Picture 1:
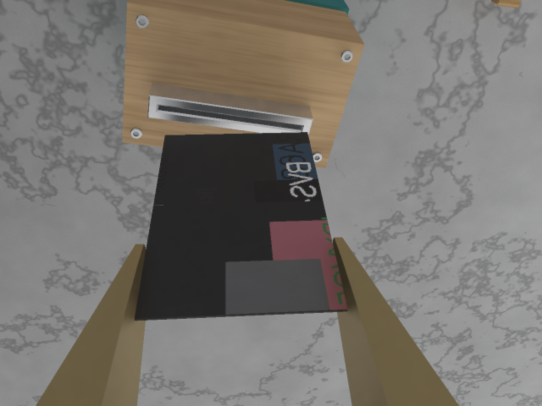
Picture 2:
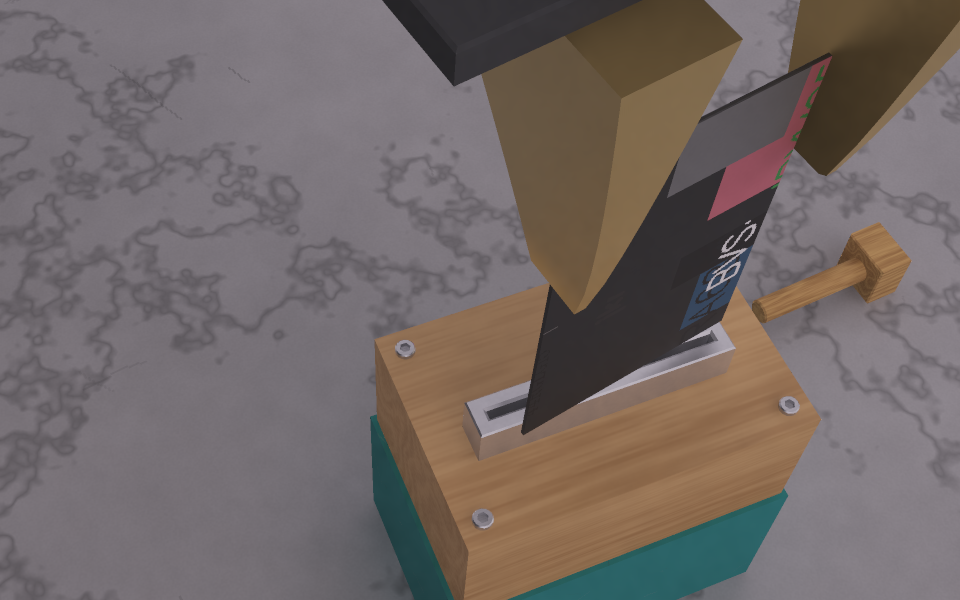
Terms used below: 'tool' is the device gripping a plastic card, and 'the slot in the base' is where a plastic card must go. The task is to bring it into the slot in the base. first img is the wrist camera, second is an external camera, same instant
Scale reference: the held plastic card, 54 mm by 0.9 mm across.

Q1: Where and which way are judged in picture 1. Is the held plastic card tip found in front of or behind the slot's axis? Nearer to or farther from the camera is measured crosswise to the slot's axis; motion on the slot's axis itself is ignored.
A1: behind
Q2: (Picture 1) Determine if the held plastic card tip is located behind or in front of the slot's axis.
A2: behind
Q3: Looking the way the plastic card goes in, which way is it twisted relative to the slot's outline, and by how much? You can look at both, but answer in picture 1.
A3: Counterclockwise, 11°
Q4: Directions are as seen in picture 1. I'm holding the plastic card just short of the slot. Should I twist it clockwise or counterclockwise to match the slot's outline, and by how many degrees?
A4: Clockwise, 11 degrees.
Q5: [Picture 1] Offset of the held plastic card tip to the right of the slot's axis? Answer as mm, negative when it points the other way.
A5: 1.8
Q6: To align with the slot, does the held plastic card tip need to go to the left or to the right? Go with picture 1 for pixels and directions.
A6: left
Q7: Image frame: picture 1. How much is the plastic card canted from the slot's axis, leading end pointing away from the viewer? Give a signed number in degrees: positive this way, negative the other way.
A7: -2
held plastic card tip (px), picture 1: (236, 134)
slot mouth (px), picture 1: (231, 118)
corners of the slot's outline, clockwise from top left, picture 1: (159, 105), (301, 126), (300, 130), (158, 110)
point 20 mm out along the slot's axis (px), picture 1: (232, 146)
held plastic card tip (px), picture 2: (624, 375)
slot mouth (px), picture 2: (603, 374)
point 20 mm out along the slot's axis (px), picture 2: (615, 324)
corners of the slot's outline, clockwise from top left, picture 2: (487, 409), (709, 332), (713, 340), (491, 417)
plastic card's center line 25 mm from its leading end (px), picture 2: (643, 314)
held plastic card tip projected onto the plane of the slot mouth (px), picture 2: (621, 384)
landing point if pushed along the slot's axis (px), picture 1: (236, 128)
